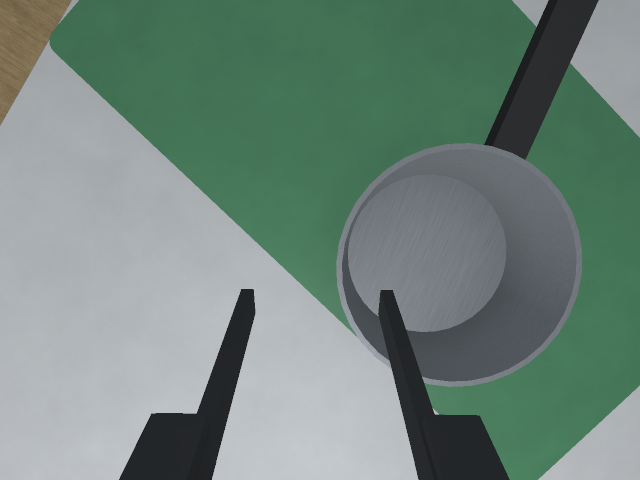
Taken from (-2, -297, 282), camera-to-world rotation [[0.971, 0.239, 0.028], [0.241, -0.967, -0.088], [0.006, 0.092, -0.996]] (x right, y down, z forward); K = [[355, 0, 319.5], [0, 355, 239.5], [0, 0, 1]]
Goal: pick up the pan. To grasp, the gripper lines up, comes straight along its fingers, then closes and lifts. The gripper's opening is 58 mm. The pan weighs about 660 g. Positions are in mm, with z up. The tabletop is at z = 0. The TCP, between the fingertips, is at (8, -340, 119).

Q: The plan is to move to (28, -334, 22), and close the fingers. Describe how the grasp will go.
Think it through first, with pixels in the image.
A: Open fingertips: (305, 265) and (383, 265)
Their height above the table: 22 mm
Way in: clear.
The fingers overlap it by 51 mm from their tips.
Width at the pads: 8 mm
Once gripped, the pads press on it about 20° from head-on.
Weight: about 660 g
Center of mass: (439, 251)
That's more twist than the pads can resist.
Answer: It swings in the fingers, since they grip too far from its center of mass.

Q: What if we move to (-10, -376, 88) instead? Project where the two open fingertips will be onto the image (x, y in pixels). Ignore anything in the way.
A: (217, 339) and (321, 339)

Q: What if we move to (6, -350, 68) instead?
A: (262, 293) and (357, 294)

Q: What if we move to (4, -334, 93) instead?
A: (257, 275) and (365, 276)

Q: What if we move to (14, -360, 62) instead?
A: (272, 309) and (364, 310)
